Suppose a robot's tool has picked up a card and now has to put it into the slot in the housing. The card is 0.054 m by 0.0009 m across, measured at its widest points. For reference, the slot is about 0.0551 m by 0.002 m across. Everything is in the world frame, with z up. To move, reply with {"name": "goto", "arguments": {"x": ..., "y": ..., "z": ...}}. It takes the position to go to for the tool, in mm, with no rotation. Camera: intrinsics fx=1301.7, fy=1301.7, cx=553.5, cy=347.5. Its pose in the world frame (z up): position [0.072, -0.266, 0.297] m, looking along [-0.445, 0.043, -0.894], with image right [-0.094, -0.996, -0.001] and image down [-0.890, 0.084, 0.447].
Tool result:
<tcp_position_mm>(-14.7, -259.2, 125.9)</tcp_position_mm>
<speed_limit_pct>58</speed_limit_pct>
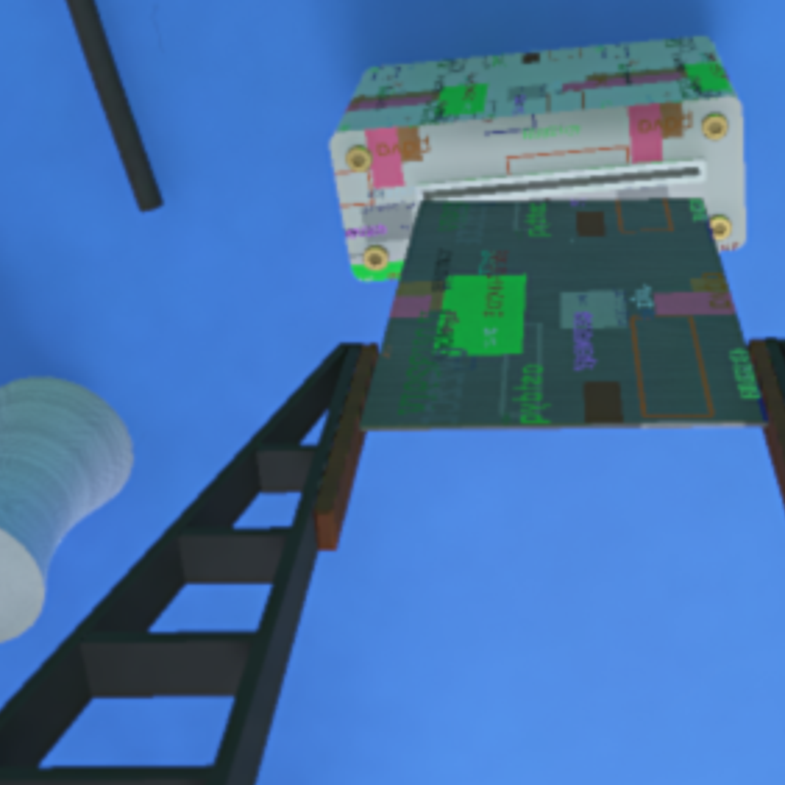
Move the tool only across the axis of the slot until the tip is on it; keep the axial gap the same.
{"name": "goto", "arguments": {"x": -14.8, "y": -259.1, "z": 125.9}}
